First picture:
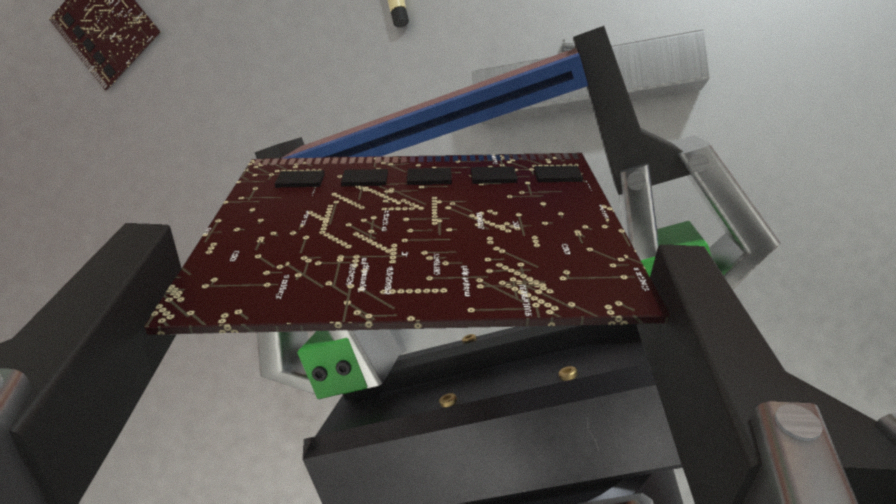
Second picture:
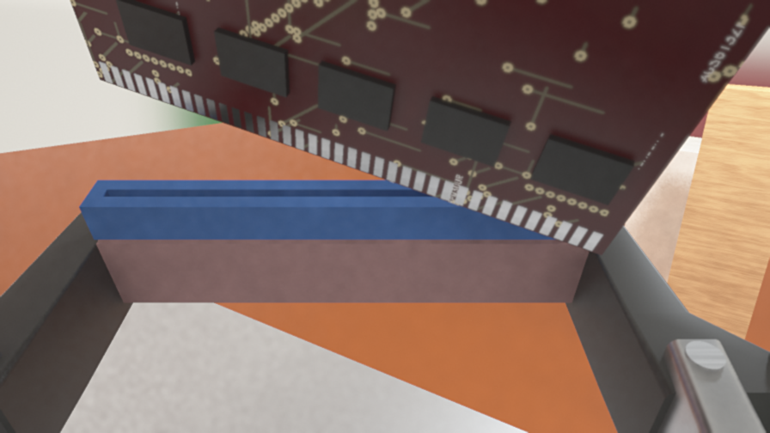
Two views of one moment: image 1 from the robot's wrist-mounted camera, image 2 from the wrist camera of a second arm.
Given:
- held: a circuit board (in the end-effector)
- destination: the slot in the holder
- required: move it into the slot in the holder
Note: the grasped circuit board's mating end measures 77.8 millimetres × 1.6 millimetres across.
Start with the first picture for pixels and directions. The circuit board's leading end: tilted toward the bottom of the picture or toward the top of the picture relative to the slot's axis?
Up
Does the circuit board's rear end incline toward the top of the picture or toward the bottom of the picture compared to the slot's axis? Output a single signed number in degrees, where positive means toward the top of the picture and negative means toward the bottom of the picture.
-9
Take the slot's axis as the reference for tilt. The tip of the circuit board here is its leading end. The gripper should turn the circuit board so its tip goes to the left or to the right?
So the tip goes to the right.
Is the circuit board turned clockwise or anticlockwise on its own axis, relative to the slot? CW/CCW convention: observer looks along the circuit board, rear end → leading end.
Clockwise
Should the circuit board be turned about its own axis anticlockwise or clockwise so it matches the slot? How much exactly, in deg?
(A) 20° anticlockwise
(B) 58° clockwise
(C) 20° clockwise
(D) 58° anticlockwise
A
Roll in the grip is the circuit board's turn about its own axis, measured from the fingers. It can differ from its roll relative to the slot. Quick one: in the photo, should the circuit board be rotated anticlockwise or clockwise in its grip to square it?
It should be rotated clockwise in its grip.
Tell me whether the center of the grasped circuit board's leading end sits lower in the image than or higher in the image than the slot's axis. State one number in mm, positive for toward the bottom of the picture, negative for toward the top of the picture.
+5.2
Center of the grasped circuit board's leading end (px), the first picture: [417, 158]
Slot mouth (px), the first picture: [418, 128]
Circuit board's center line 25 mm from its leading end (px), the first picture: [415, 206]
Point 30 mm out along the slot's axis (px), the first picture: [391, 156]
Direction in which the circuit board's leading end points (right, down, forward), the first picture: [-0.02, -0.51, 0.86]
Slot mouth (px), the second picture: [342, 193]
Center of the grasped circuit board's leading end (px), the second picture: [334, 158]
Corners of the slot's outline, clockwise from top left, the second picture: [115, 189], [571, 189], [574, 196], [110, 196]
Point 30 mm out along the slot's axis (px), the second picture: [330, 7]
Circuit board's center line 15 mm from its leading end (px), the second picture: [338, 72]
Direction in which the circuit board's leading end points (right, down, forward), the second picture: [-0.10, 0.62, 0.78]
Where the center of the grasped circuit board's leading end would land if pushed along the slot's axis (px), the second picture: [338, 214]
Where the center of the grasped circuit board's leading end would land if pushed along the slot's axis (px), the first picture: [425, 148]
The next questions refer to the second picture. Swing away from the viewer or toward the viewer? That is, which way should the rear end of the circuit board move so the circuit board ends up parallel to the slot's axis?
Away
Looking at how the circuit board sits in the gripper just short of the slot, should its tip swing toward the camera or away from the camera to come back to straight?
Its tip should swing 12° toward the camera.
